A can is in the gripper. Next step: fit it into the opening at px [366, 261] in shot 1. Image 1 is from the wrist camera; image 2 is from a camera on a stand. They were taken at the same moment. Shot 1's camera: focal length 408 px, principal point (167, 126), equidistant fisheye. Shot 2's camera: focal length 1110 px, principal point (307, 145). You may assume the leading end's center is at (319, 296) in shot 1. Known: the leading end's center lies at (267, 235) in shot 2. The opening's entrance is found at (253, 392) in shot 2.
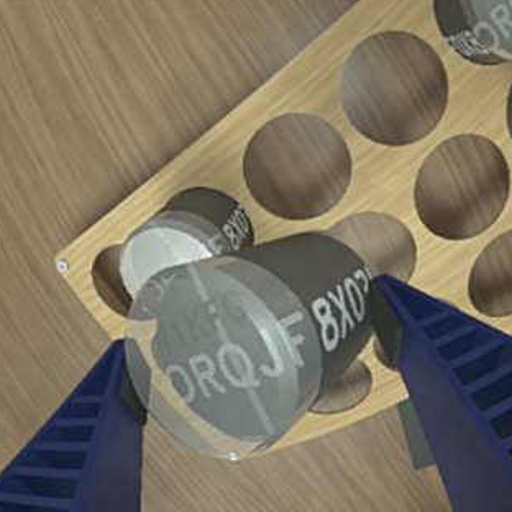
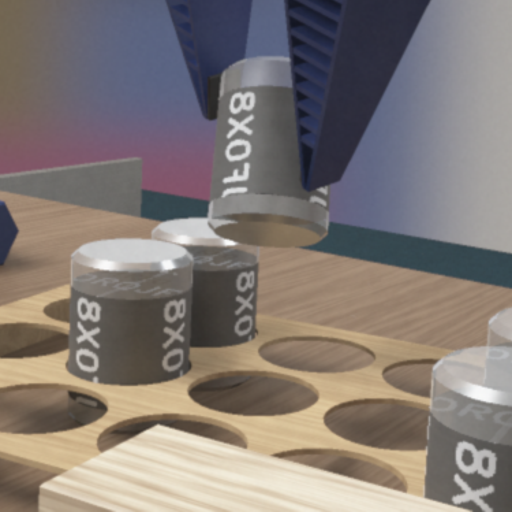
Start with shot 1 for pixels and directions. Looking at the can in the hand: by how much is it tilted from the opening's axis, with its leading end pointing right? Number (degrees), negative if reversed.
+20

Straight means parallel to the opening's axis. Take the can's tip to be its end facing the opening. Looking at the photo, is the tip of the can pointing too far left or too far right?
It's pointing too far right.

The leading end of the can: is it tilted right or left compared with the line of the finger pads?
right

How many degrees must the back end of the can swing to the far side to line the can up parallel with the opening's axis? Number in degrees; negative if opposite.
+16

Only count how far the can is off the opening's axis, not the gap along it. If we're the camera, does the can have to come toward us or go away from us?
away from us
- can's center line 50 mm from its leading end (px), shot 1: (192, 371)
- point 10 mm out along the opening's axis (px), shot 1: (368, 274)
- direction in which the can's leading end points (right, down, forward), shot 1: [0.69, 0.09, 0.72]
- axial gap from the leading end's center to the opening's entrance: 41.5 mm
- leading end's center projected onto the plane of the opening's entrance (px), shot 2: (260, 371)
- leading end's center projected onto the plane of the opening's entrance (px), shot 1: (323, 236)

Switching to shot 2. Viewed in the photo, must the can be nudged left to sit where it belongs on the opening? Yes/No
Yes

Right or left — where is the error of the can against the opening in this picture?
Right

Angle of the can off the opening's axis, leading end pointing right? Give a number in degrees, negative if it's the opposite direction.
-2

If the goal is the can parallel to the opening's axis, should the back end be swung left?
yes
